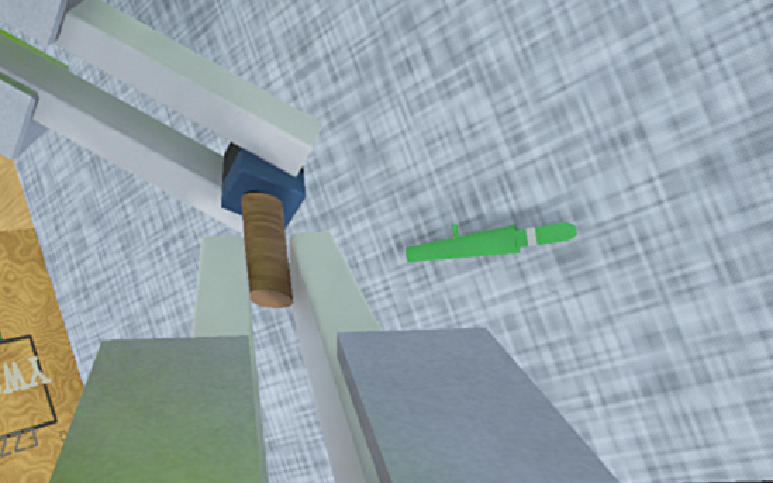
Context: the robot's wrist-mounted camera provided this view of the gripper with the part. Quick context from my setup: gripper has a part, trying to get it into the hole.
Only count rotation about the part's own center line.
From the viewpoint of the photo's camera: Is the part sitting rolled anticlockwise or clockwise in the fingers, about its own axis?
clockwise
